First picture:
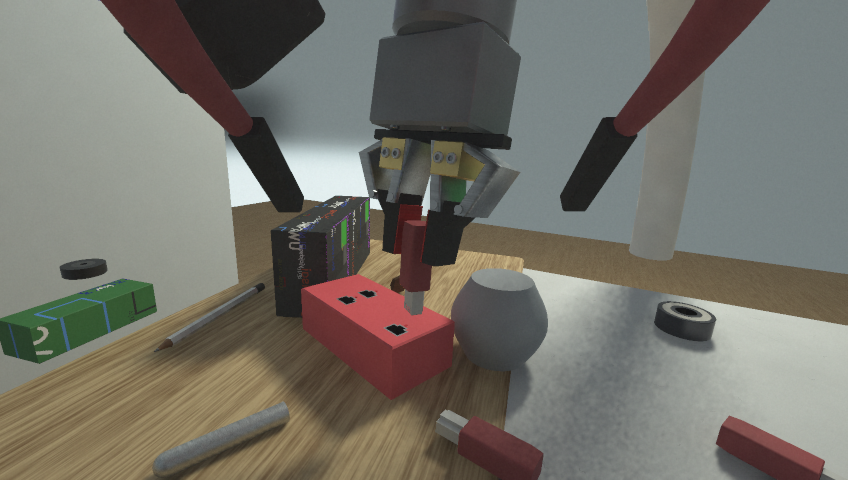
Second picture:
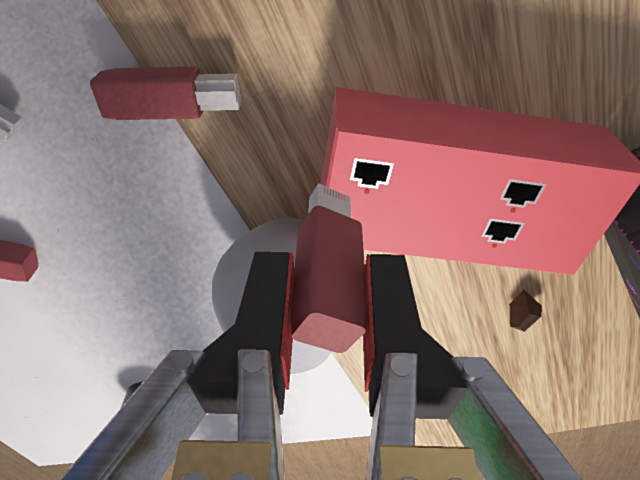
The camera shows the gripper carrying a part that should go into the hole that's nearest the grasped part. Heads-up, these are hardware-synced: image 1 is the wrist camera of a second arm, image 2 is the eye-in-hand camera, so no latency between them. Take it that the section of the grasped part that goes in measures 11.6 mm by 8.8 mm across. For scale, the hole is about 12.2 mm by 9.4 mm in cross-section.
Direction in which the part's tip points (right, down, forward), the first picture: [-0.08, 0.97, 0.22]
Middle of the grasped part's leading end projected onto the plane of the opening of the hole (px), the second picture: (330, 166)

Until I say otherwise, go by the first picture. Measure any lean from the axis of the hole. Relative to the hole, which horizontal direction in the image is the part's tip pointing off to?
Left

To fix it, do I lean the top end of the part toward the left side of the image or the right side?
Left side
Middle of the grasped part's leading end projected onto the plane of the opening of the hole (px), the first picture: (411, 339)
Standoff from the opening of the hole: 19 mm
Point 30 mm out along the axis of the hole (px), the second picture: (377, 224)

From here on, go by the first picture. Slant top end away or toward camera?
toward
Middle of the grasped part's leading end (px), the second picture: (329, 196)
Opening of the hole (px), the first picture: (395, 329)
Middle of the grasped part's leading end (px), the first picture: (412, 311)

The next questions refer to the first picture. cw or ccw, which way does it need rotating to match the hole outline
ccw

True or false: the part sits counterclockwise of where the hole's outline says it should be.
False.
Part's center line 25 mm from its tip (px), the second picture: (329, 251)
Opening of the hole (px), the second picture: (371, 171)
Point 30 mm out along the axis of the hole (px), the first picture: (396, 285)

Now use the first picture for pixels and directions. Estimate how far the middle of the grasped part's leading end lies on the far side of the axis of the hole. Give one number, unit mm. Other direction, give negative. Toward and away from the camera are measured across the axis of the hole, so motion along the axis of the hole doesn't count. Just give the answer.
-11

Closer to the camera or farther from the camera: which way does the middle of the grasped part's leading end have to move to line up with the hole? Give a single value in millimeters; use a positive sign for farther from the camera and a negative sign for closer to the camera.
11
